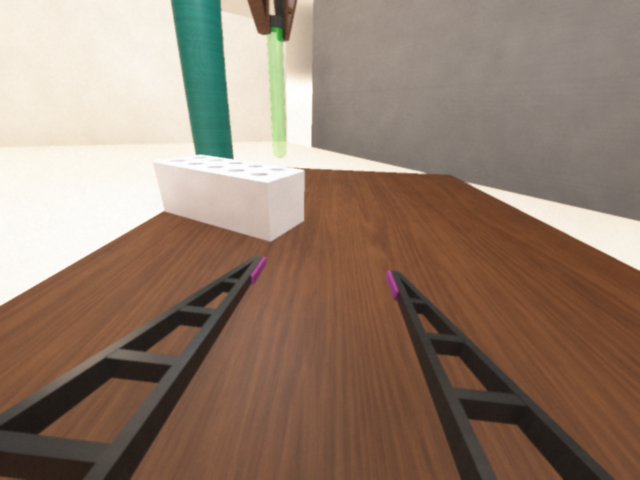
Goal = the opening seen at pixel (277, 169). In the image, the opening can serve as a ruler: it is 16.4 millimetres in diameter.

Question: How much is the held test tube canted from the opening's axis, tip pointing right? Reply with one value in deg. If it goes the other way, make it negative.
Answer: 1

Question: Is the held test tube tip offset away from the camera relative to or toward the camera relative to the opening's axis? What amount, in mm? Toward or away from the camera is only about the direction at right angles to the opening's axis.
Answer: Can't tell exactly from this view: somewhere between 4.0 mm away and 24.0 mm away. I'd look again from closer, or from another side.

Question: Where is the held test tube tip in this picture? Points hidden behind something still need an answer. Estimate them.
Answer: (280, 157)

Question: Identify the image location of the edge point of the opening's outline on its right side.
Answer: (286, 169)

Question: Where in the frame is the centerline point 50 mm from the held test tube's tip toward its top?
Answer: (277, 100)

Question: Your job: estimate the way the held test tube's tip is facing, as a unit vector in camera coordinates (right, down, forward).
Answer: [-0.03, 0.90, 0.42]

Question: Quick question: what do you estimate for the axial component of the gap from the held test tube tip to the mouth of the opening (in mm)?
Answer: 8.3 mm

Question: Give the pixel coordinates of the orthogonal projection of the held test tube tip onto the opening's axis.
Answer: (276, 160)

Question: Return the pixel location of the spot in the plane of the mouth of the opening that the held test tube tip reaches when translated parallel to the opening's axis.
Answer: (280, 166)

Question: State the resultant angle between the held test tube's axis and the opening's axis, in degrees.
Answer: 1°
